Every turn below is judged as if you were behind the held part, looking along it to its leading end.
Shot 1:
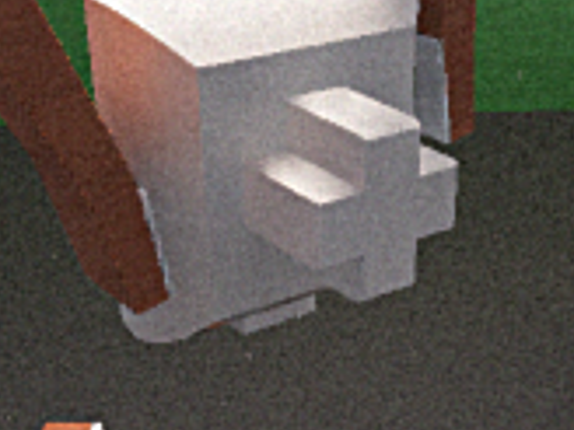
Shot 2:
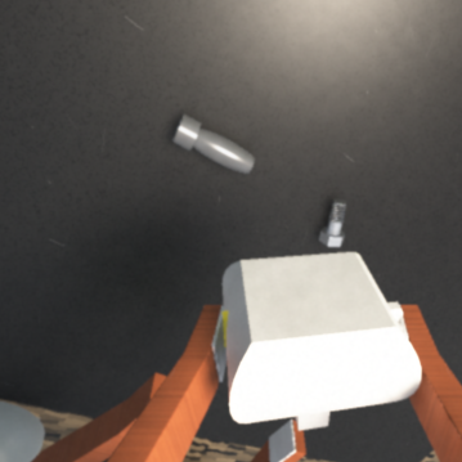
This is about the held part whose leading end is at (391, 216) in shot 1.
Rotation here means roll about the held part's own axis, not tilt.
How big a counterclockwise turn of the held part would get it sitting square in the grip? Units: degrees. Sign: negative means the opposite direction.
-12
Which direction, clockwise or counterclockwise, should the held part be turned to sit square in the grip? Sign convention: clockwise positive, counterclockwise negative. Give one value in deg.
12
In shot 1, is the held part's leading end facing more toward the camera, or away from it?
toward
